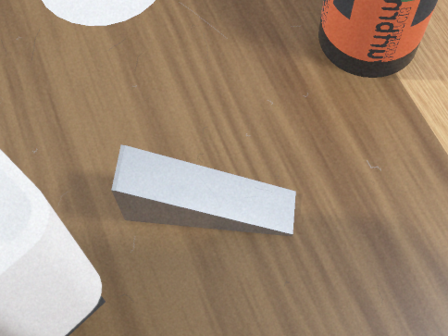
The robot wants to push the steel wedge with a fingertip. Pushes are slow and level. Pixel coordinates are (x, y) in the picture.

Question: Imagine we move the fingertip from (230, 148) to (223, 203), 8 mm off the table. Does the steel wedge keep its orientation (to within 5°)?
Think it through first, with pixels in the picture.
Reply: In the picture, it goes mostly down.
The center of mass is at (185, 194). Projected to the push's height, it's at (186, 198).
The push's line passes right of the center of mass.
Pushing down, right of the center of mass, turns it clockwise.
Answer: No
